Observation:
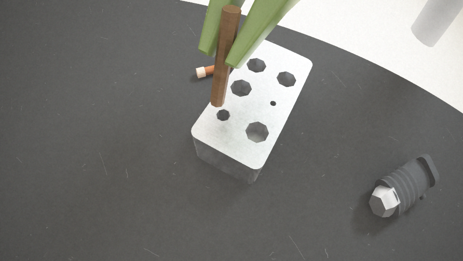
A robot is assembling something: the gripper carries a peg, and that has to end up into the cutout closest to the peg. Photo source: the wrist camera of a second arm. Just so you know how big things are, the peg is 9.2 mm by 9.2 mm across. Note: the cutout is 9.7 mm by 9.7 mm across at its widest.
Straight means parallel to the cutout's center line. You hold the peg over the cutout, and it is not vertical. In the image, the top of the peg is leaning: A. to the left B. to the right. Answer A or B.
B
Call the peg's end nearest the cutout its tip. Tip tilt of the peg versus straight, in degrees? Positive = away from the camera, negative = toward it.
-9°
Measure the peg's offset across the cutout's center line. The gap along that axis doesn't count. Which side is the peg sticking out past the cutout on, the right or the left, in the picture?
left
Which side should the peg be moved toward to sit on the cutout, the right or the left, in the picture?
right
